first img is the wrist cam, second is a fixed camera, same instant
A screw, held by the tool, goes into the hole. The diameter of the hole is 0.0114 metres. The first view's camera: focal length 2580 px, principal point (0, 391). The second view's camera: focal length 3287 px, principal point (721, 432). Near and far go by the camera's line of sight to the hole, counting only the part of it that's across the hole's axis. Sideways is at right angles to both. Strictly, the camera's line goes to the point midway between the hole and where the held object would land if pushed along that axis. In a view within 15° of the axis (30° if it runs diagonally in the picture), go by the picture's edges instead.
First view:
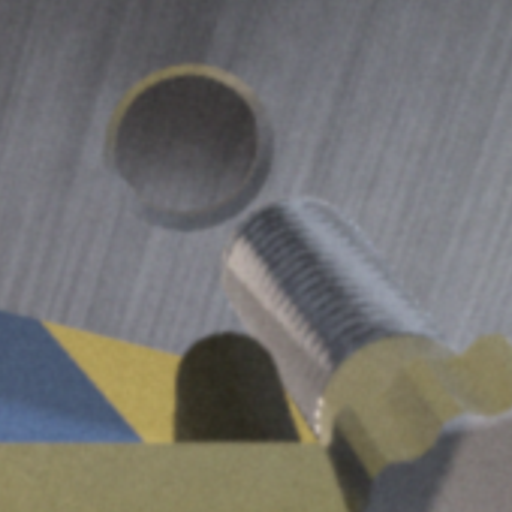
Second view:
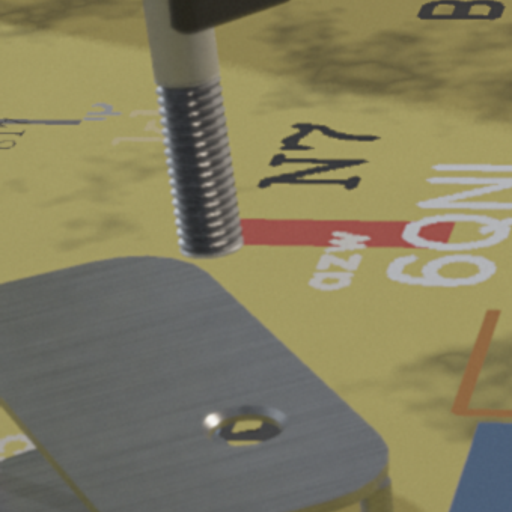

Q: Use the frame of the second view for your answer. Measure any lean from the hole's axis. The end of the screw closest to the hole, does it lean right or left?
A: It leans right.
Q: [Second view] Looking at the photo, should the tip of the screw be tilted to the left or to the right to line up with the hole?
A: To the left.
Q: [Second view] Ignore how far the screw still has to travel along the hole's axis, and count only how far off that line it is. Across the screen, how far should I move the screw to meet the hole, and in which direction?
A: 2.2 mm to the right
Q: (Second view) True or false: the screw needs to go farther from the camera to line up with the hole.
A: False
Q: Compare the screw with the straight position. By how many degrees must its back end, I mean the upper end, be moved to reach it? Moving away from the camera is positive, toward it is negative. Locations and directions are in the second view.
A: -4.8°
